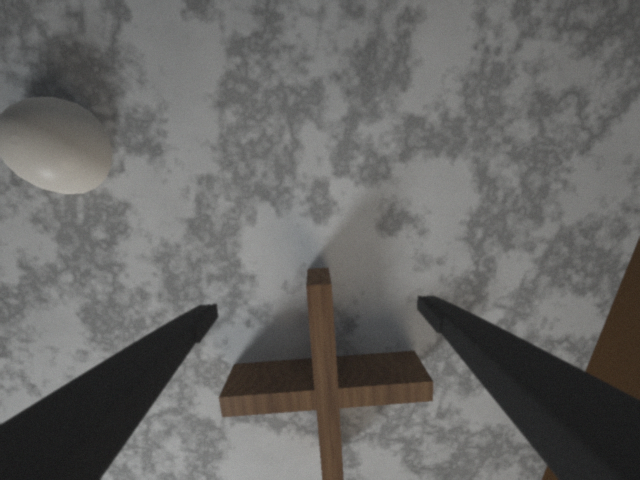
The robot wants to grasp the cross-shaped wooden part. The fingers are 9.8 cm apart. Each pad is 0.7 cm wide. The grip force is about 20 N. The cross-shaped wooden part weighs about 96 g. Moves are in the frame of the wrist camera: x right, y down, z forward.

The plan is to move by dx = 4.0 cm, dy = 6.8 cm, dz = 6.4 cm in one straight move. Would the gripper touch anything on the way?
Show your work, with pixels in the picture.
Path of the gripper's tip: (318, 306) to (373, 376)
Height above the table: 6.6 cm to 1.9 cm
After 9.2 cm, a finger hits the cross-shaped wooden part at (295, 392).
Answer: Yes.
